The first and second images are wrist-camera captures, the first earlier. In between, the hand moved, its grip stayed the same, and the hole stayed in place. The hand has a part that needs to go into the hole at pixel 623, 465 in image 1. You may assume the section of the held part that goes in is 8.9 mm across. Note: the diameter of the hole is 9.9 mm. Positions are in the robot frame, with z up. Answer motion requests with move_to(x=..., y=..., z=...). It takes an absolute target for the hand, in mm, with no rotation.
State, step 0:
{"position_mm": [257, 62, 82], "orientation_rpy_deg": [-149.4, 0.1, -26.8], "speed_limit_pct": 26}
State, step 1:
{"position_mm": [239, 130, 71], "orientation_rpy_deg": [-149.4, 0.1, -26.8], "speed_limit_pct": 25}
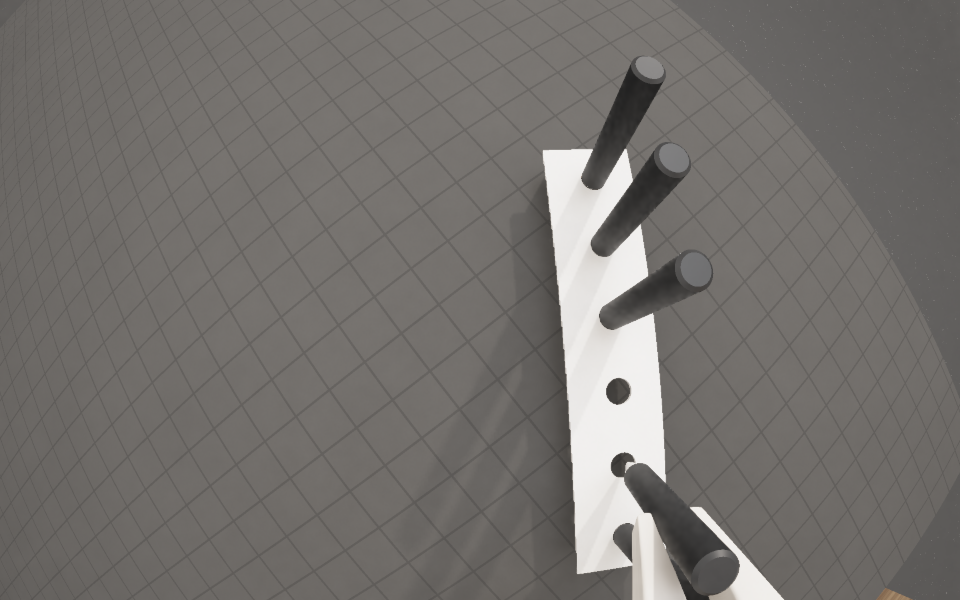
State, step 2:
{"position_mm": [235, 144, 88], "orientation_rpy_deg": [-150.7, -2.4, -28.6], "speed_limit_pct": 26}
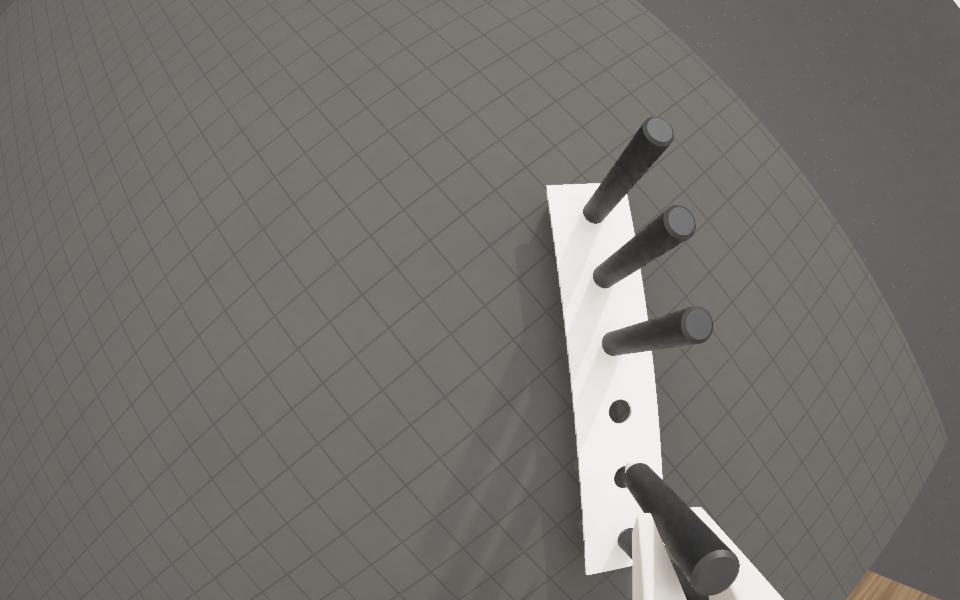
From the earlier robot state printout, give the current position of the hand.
[235, 144, 88]
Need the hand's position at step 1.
[239, 130, 71]
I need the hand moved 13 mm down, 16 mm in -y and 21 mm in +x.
move_to(x=256, y=128, z=75)
